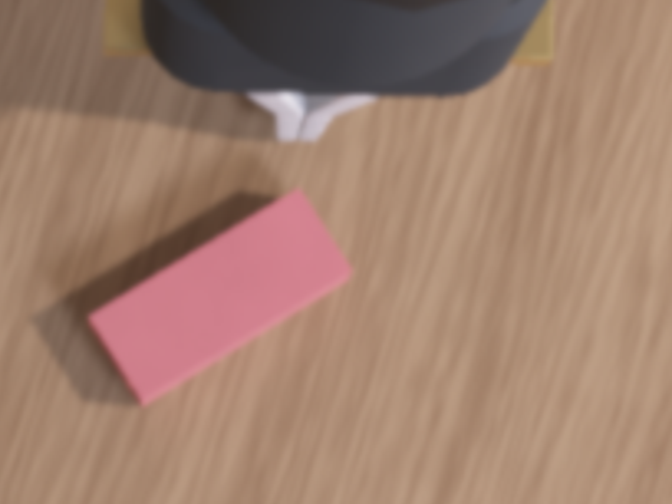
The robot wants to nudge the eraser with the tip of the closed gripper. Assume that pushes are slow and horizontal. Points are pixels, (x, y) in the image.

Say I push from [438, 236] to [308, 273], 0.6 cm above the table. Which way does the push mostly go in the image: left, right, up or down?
left

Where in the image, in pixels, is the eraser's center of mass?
[219, 298]

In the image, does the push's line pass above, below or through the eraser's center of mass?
Through it

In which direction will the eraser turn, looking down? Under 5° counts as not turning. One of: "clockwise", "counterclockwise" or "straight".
straight
